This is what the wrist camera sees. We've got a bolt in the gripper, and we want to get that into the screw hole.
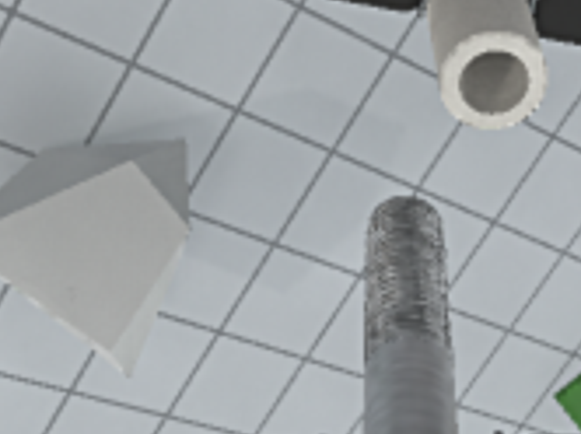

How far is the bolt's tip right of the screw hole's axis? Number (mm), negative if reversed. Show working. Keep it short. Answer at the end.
Leading end at (405, 227), screw hole at (494, 83)
Gap along the axis ≈ 23.1 mm
Pushed straight in, it lands at (392, 117)
Its miss has a component of 105.7 px left
Scale that way ≈ 8.68 px/mm
Offset = 105.7 / 8.68 = 12.2 mm
Answer: -12.2

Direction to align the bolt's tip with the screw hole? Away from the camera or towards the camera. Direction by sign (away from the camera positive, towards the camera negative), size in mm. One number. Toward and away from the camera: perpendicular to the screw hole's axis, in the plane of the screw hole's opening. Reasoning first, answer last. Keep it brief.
Leading end at (405, 227), screw hole at (494, 83)
Gap along the axis ≈ 23.1 mm
Pushed straight in, it lands at (392, 117)
Its miss has a component of 16.2 px away from the camera
Scale that way ≈ 7.7 px/mm
Offset = 16.2 / 7.7 = 2.1 mm
Answer: -2.1

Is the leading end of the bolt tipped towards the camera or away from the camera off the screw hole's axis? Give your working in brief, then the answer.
If it were straight, the bolt would be seen about 34° from end-on
It's seen about 28° from end-on
Its tail end leans 34 - 28 = 6° towards the camera, so its leading end points away from the camera
Answer: Away

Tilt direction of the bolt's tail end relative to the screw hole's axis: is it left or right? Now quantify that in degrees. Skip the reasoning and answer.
Left, 2 degrees

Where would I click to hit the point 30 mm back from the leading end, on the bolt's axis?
(409, 394)

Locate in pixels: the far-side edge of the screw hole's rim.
(498, 114)

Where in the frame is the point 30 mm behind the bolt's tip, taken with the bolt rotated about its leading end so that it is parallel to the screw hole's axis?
(427, 421)

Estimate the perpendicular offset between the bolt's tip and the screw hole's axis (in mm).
12.4 mm
